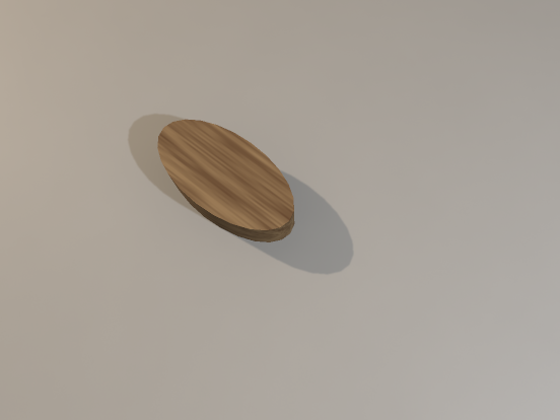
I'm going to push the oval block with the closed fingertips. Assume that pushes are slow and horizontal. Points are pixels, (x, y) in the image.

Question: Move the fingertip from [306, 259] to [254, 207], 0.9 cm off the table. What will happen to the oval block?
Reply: It slides along with almost no turn.
